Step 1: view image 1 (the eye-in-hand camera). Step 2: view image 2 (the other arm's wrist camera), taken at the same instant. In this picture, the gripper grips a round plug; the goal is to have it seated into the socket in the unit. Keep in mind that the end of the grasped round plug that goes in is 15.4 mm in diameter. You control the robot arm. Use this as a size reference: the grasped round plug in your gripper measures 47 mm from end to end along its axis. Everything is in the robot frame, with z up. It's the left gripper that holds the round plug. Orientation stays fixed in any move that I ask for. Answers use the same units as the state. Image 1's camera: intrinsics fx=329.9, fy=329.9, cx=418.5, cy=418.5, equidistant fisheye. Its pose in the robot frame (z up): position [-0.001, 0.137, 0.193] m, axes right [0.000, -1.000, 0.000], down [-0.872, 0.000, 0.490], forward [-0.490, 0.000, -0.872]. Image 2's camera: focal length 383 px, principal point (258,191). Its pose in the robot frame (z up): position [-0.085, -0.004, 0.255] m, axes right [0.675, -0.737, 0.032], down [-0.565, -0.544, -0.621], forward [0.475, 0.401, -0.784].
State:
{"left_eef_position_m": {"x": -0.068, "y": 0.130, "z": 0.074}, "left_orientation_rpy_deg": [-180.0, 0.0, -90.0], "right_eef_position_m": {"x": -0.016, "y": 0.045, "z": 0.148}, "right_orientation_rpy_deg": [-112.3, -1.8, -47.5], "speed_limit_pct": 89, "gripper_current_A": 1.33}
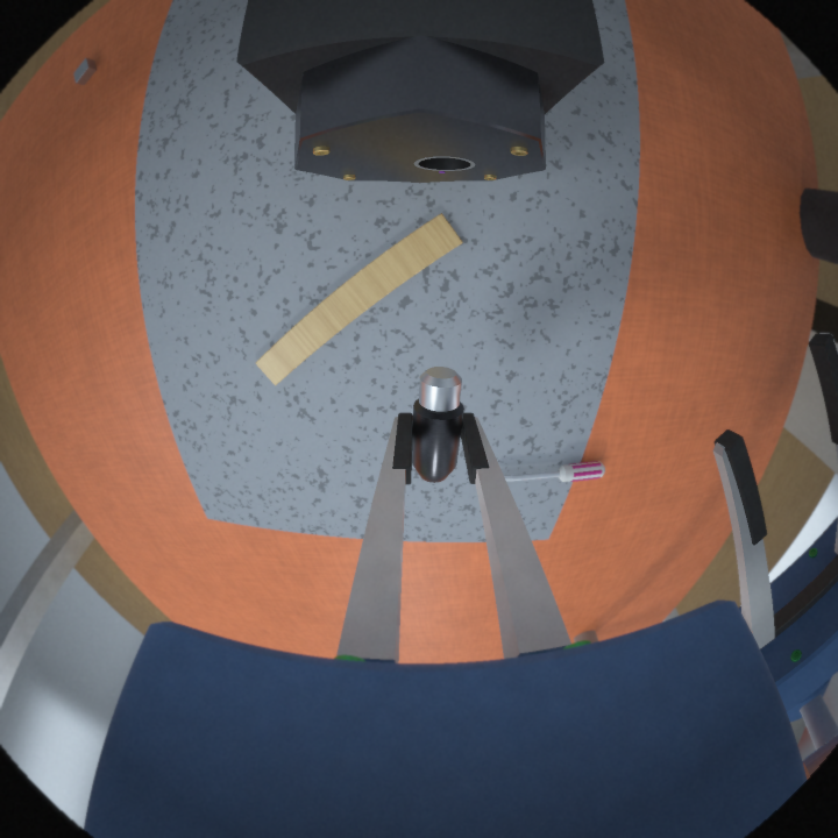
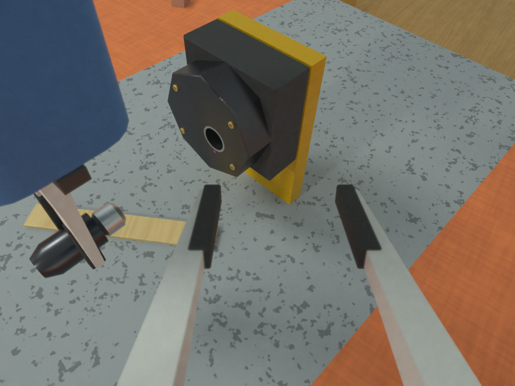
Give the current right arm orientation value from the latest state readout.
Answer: [-112.3, -1.8, -47.5]
